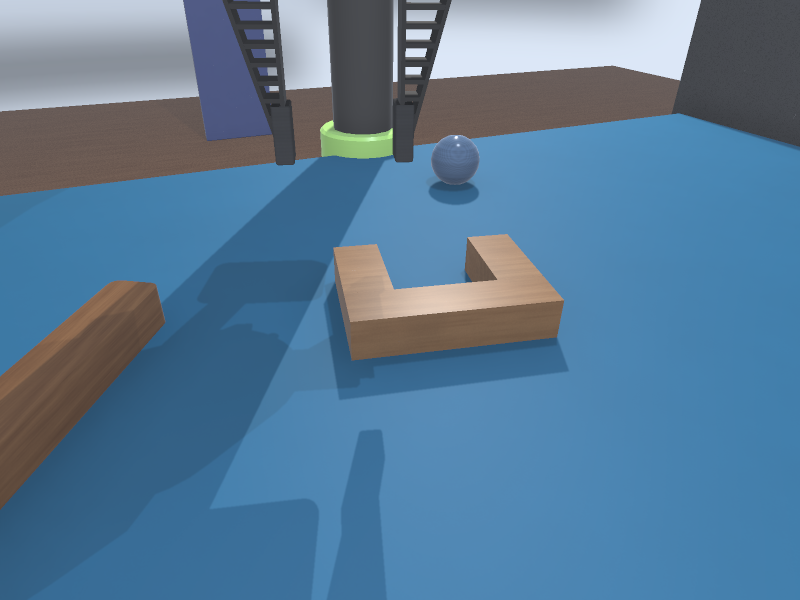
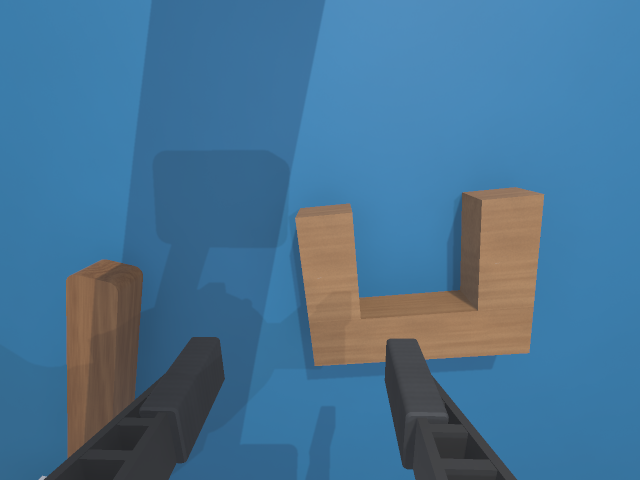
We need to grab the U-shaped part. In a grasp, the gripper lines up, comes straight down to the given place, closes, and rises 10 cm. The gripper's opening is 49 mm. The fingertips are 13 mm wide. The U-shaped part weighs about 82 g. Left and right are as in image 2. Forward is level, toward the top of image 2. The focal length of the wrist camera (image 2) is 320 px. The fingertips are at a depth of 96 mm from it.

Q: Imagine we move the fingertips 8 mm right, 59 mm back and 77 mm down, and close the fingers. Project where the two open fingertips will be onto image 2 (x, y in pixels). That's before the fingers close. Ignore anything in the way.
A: (288, 360) and (372, 361)

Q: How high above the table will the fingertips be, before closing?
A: 10 mm

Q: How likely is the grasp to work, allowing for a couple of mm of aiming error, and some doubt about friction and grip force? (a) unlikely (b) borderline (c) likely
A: a
